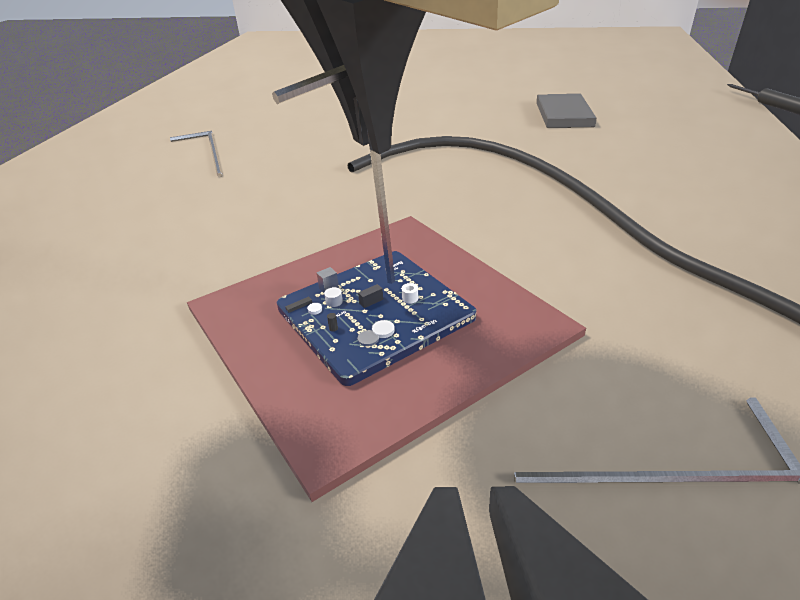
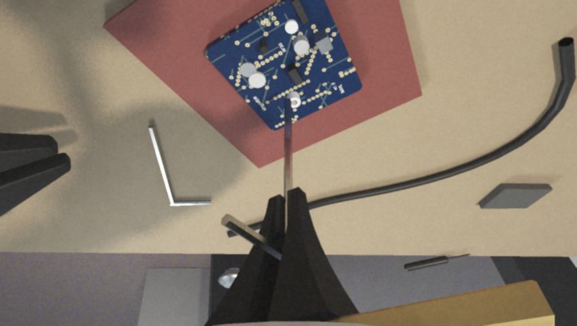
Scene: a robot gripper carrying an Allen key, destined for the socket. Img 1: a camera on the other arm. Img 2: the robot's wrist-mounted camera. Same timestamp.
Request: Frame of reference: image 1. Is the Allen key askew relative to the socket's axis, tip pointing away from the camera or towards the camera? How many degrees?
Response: away, 6°
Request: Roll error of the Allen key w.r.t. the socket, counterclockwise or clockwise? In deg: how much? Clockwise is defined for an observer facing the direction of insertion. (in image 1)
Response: Can't tell exactly from this view: somewhere between 19° clockwise and 17° counterclockwise. I'd look again from closer, or from another side.
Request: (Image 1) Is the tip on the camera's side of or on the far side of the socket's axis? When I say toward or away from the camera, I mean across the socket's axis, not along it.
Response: camera's side
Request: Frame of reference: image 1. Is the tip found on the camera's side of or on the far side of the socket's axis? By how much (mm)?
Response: camera's side, 4 mm
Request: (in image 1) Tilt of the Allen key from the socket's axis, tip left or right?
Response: right
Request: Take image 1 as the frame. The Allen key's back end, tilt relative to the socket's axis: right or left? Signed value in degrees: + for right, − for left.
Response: -2
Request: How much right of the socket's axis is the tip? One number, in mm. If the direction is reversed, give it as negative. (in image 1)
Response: -7
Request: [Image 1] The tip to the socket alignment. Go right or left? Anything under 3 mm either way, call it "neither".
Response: right
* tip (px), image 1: (391, 281)
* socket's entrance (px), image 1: (409, 288)
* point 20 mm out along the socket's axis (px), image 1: (407, 241)
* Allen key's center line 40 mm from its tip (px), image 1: (379, 184)
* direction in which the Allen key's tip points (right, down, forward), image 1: [0.08, 0.72, 0.69]
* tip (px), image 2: (288, 100)
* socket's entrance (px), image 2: (294, 102)
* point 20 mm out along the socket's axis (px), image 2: (299, 131)
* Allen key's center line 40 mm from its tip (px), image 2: (288, 166)
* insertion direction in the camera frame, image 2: [-0.12, -0.77, 0.62]
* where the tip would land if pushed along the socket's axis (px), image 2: (286, 91)
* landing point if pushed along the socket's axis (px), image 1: (392, 296)
